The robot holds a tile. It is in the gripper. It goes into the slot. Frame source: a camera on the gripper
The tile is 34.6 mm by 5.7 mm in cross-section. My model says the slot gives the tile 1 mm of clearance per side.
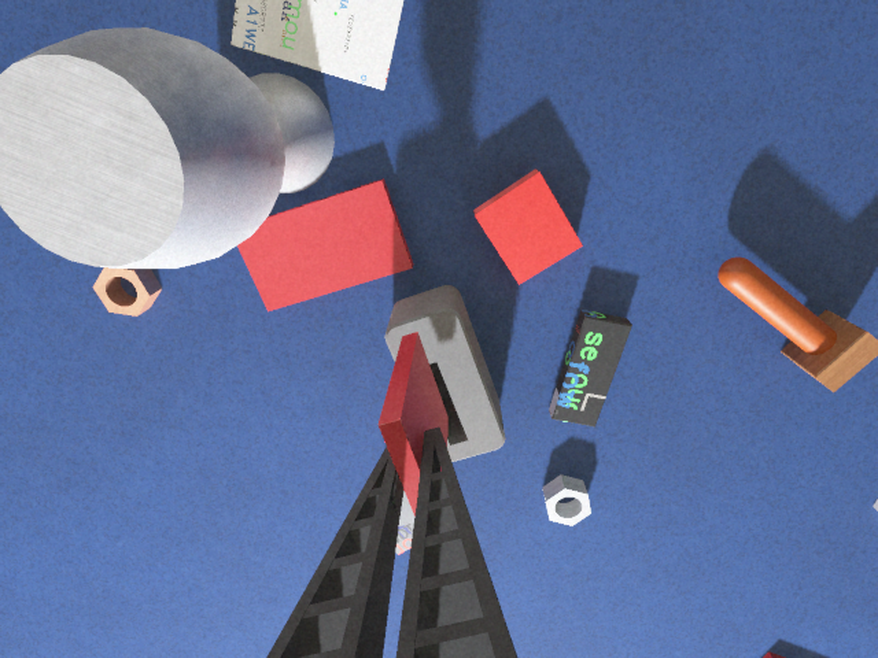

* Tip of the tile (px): (425,377)
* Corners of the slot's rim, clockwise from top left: (417,368), (436,362), (468,440), (450,445)
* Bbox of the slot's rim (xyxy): [417, 362, 468, 445]
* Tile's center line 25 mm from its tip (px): (421,410)
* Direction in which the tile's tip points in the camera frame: [0.03, -0.33, 0.94]
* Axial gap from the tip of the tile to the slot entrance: 10 mm
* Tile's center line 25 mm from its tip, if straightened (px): (421,415)
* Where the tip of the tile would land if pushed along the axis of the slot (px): (427,364)
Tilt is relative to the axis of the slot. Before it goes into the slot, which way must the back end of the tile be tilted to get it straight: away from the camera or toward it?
The back end must be tilted 4° away from the camera.
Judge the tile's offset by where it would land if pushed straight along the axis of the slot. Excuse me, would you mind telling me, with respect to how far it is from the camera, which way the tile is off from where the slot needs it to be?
Too near the camera
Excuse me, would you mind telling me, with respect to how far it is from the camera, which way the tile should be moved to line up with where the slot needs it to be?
Farther from the camera
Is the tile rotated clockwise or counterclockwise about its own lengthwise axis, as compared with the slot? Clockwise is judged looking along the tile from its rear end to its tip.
Clockwise
